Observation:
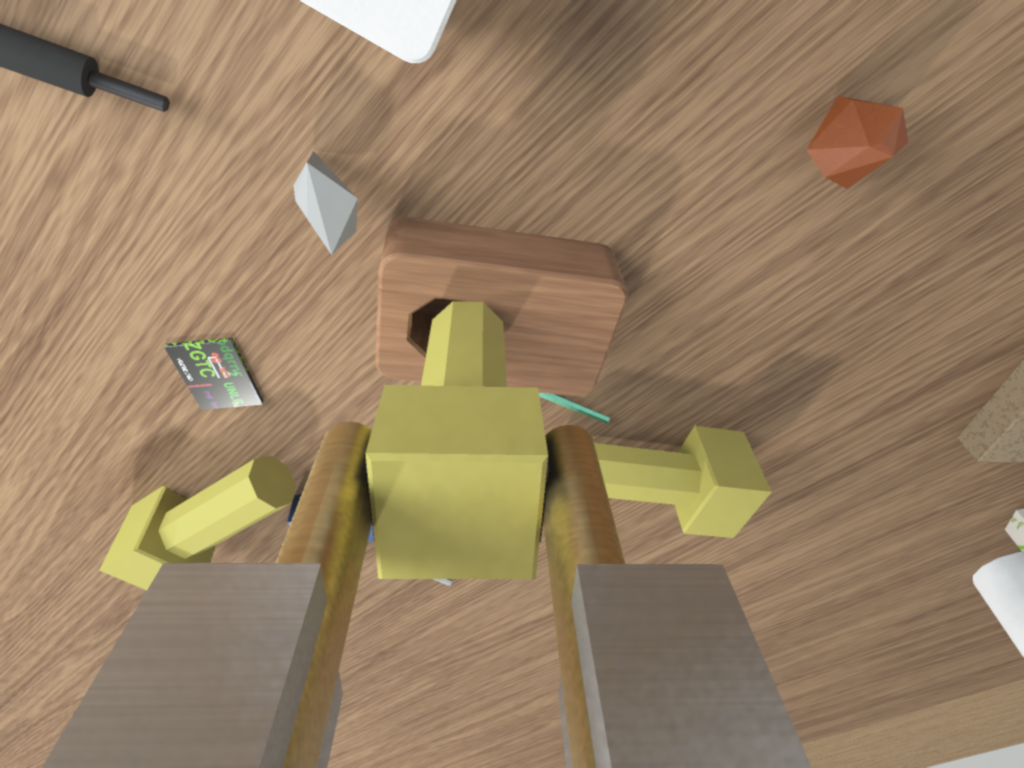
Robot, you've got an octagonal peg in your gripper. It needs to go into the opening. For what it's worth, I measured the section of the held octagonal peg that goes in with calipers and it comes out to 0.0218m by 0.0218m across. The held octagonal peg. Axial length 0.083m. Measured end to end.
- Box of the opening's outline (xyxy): [410, 300, 484, 360]
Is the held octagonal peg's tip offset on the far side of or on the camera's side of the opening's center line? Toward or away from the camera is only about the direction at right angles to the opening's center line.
Camera's side
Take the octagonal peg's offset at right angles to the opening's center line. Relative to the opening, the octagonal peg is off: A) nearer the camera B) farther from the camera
A
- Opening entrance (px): (447, 331)
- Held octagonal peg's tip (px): (467, 333)
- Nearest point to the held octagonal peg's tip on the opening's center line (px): (447, 336)
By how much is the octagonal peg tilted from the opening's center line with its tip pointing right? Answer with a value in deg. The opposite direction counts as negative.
2
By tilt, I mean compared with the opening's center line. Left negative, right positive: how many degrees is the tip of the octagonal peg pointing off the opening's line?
2°
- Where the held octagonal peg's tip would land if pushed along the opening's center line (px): (467, 329)
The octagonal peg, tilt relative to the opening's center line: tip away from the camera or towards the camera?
Away
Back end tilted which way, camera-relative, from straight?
Toward the camera.
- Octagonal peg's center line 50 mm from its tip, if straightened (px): (468, 455)
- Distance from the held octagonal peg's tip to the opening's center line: 6.5 mm
